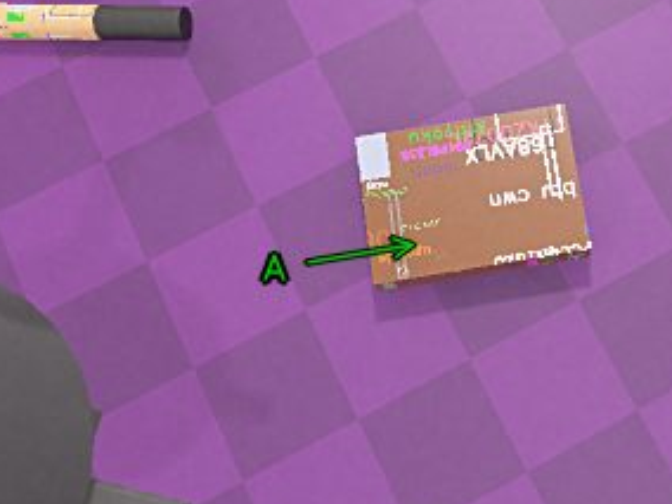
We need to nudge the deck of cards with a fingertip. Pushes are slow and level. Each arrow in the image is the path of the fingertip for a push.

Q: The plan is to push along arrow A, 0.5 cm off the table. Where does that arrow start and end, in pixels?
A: From [307, 262] to [412, 244]

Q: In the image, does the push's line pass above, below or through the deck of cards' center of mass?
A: Below it

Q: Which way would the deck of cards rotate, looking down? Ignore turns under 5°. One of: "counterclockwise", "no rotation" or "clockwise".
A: counterclockwise
